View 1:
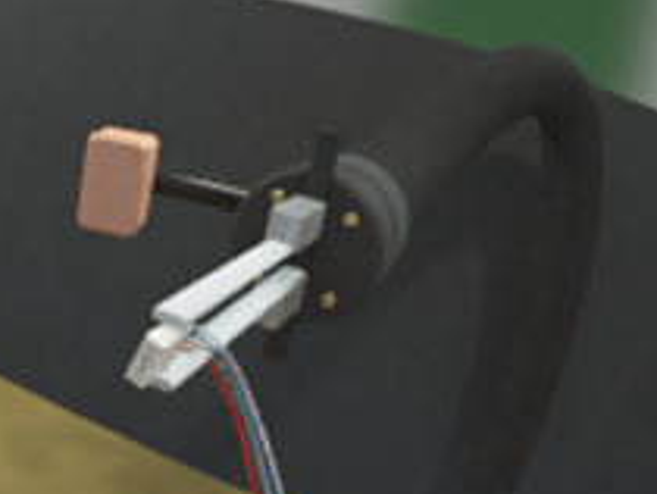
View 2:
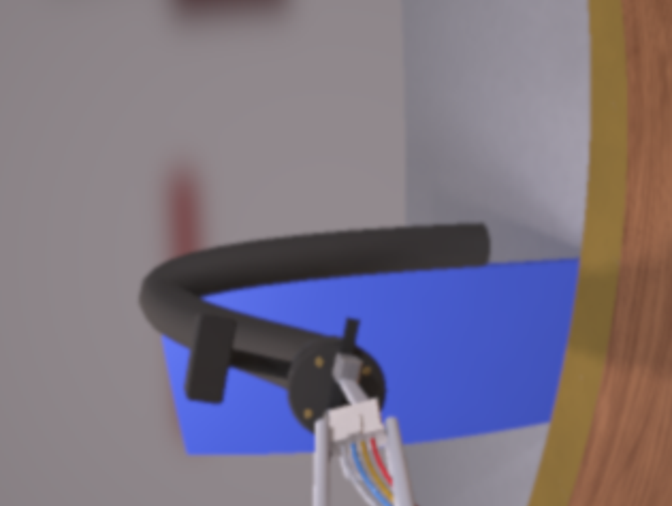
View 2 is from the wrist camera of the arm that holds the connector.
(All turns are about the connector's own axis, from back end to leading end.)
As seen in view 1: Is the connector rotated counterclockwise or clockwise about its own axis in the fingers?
clockwise
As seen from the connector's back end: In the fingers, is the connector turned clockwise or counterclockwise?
counterclockwise
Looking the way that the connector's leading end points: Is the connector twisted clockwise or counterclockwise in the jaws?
counterclockwise
